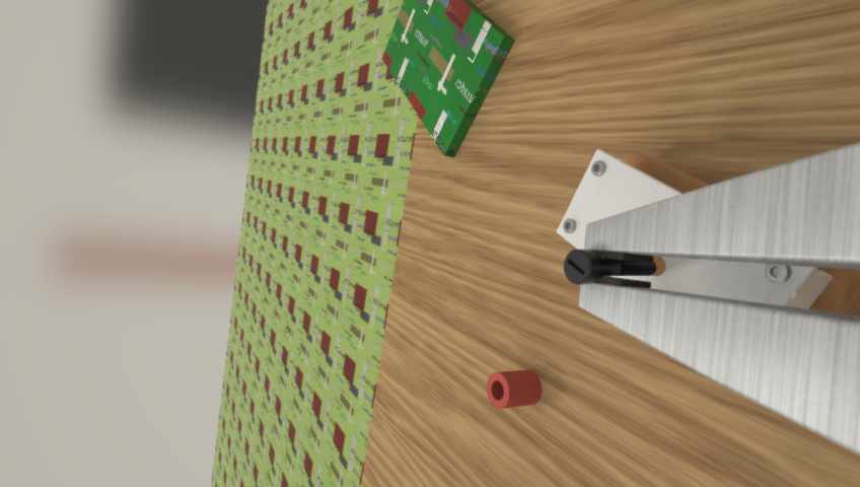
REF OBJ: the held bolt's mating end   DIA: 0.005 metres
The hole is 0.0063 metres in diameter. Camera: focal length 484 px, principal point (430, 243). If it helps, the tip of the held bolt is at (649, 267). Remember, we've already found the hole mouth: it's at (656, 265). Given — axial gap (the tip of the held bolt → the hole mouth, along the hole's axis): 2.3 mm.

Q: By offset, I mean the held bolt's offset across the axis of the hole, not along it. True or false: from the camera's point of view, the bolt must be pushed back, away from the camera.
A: False

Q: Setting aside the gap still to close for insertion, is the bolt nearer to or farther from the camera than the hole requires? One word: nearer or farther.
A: farther

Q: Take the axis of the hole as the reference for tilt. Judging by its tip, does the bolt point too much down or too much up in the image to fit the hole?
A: up

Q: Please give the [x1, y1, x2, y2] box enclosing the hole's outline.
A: [647, 255, 666, 276]

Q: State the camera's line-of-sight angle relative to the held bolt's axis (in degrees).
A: 33 deg

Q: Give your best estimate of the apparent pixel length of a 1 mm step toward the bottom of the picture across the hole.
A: 3.3

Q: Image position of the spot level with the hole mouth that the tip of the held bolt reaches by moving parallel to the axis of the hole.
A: (654, 268)

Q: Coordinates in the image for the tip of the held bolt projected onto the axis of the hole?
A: (651, 265)
